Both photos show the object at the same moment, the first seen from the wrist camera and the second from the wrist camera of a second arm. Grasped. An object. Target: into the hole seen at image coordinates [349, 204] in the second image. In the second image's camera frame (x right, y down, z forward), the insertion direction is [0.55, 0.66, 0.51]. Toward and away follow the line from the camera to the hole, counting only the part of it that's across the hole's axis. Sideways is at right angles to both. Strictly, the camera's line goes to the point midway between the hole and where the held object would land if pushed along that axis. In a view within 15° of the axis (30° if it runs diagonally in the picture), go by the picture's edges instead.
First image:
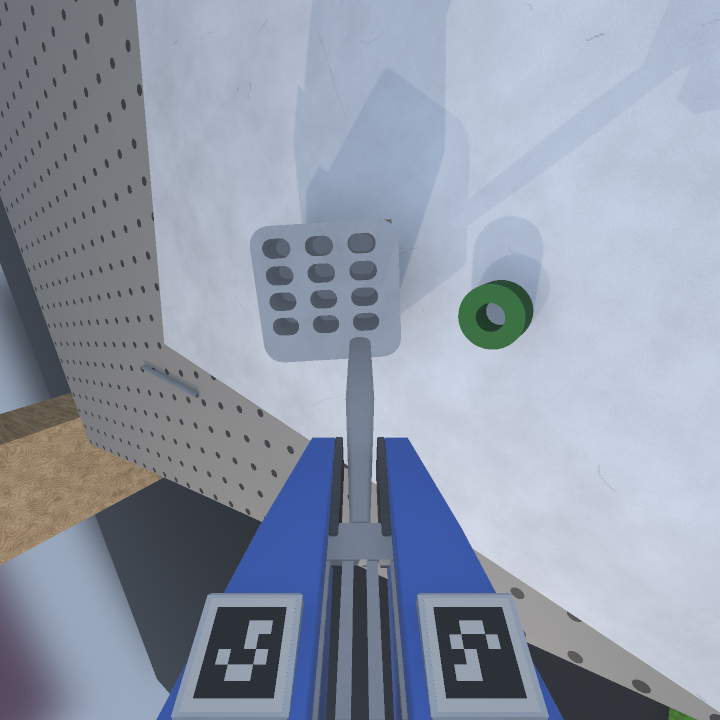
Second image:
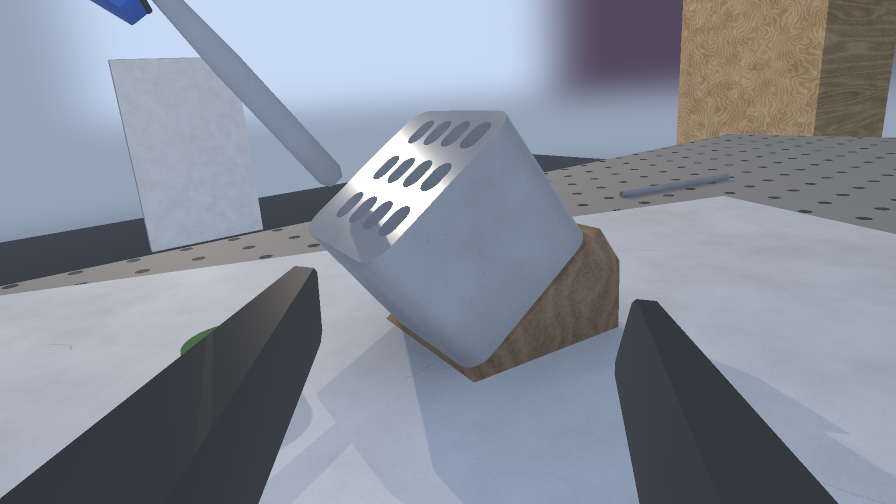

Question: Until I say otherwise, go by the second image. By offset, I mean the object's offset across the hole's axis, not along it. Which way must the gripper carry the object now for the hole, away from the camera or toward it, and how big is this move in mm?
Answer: Toward the camera, 8.9 mm.

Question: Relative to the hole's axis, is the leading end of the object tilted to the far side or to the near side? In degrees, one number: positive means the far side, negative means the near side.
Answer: -7.6

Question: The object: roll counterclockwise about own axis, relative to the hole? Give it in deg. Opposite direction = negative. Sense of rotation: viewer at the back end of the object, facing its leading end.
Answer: -3.4

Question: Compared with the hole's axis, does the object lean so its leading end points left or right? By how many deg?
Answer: right, 0.7°
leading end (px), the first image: x=359, y=340
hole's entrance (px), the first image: x=366, y=321
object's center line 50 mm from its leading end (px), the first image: x=359, y=386
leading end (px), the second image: x=336, y=181
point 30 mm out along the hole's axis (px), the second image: x=300, y=150
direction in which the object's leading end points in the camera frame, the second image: [0.61, 0.69, 0.39]
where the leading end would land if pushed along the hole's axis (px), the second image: x=349, y=195
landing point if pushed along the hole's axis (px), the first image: x=359, y=336

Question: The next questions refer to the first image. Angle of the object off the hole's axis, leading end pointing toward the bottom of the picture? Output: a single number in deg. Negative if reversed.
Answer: -7.6

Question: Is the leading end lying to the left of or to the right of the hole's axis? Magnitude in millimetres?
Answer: left, 3.4 mm

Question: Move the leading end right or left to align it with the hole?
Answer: right
